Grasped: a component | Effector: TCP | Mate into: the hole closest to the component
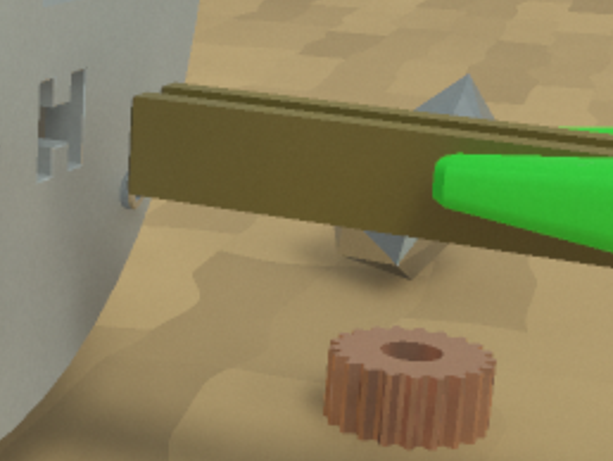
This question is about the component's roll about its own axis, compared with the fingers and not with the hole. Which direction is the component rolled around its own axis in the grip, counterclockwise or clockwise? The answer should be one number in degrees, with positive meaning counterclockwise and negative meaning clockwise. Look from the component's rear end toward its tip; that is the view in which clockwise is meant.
0.0
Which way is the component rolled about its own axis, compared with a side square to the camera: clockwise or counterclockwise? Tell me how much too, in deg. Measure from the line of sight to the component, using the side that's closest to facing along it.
Counterclockwise, 12.6 deg
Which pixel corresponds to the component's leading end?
(148, 136)
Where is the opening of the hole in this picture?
(62, 125)
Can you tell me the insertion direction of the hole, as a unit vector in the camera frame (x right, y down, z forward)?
[-0.88, -0.16, 0.45]
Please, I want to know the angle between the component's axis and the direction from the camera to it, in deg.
66.5 deg
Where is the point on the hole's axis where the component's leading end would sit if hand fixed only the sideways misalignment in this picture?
(148, 136)
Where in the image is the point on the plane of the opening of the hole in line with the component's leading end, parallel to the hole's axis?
(62, 125)
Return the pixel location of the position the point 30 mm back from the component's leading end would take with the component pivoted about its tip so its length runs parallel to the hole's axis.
(401, 171)
